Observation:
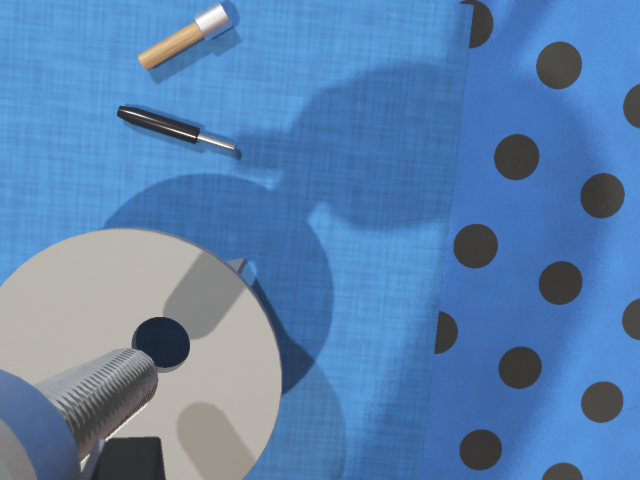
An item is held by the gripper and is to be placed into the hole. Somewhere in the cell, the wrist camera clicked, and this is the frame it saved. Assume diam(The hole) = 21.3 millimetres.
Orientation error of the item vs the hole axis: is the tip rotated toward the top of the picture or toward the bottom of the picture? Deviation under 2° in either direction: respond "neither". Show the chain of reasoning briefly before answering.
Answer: Tip at (127, 379)
50 mm back along its center line: (64, 419)
If it were straight, that would be at (66, 456)
The difference has a component of 35.7 px toward the top of the picture
At about 4.26 px/mm, that's 35.7 / 4.26 = 8.4 mm
Its tail end leans asin(8.4 / 50) = 10° that way, so its tip points toward the bottom of the picture
Final answer: down

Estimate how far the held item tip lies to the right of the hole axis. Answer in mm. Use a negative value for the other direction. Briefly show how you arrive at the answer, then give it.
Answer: Tip at (127, 379), hole at (160, 345)
Gap along the axis ≈ 37.7 mm
Pushed straight in, it lands at (155, 344)
Its miss has a component of 5.8 px to the left
Scale that way ≈ 2.76 px/mm
Offset = 5.8 / 2.76 = 2.1 mm
Final answer: -2.1

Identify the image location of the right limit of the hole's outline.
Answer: (190, 344)

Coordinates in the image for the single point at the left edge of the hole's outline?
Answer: (131, 345)

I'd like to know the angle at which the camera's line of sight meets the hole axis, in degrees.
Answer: 20°

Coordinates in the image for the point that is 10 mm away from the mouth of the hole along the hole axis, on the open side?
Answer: (154, 353)

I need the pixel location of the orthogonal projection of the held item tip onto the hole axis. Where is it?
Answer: (133, 380)
